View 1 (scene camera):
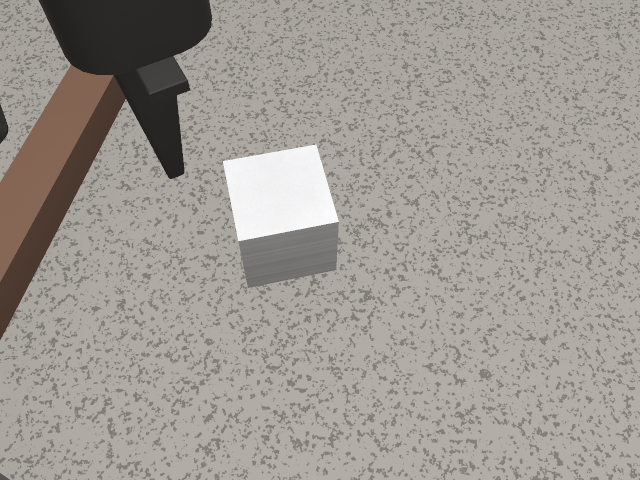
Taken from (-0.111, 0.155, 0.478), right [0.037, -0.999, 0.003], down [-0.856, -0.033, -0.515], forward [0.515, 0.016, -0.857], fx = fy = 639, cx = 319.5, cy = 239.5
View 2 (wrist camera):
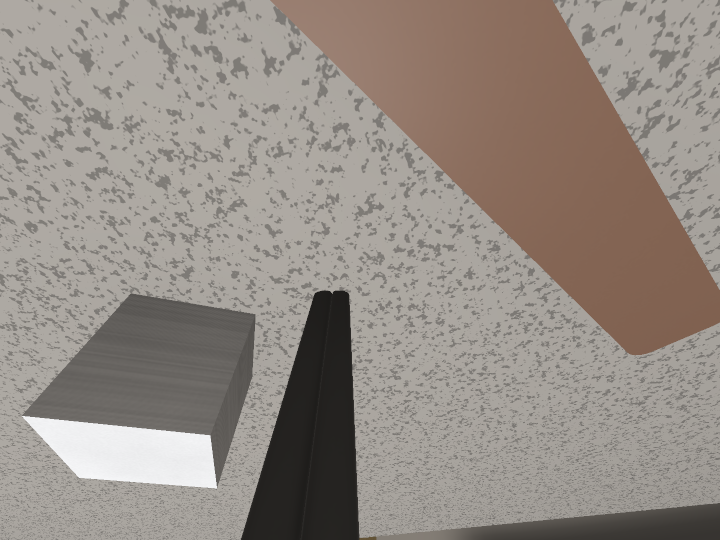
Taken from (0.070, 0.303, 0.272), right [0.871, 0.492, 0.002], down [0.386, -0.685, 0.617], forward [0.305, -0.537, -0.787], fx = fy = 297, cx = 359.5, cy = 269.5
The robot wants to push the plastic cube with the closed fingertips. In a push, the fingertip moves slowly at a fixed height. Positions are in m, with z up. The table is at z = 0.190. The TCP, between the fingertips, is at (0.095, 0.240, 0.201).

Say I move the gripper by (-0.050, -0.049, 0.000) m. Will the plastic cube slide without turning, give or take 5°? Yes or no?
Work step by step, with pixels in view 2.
The push goes from (332, 298) to (151, 334).
In view 2, it goes mostly left.
The center of mass is at (173, 390). Projected to the push's height, it's at (187, 363).
The push's line passes above the center of mass.
Pushing left, above the center of mass, turns it counterclockwise.
Answer: No
